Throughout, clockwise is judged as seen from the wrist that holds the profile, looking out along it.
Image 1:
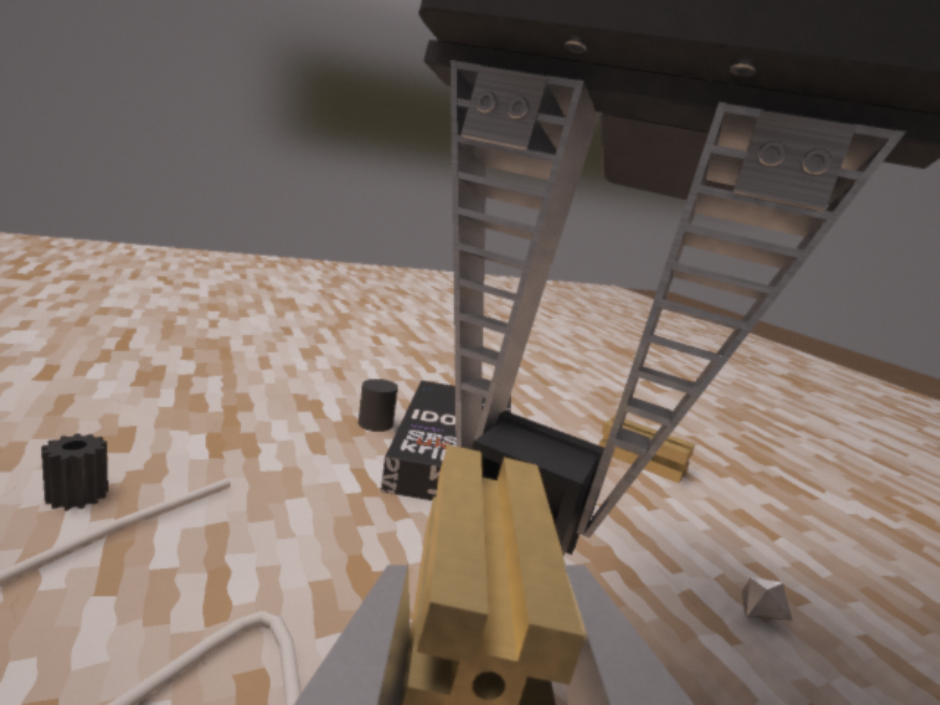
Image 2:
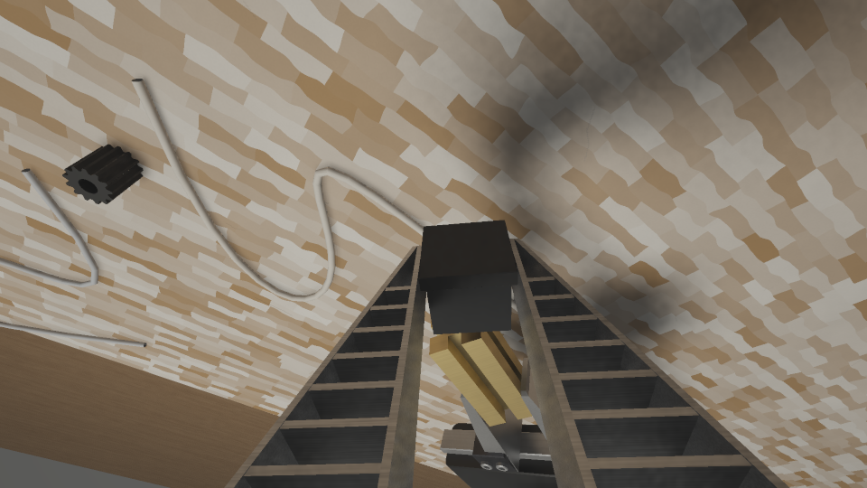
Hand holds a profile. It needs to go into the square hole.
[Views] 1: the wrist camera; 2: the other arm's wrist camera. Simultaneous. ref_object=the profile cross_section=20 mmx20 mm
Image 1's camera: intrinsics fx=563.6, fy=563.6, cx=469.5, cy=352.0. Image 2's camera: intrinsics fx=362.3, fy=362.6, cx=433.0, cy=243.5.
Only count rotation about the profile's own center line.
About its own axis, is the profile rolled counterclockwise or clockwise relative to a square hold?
Clockwise

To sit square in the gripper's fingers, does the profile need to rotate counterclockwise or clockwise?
Counterclockwise
